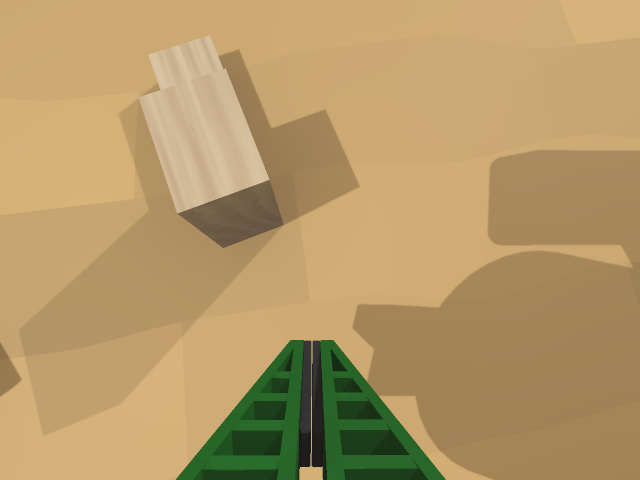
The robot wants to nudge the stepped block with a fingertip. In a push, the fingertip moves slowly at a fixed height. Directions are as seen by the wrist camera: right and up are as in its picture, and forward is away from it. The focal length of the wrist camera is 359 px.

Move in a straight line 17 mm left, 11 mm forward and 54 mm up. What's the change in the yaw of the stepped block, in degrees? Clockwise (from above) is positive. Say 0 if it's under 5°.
-7

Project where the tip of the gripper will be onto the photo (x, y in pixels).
(259, 170)

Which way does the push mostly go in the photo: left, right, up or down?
up
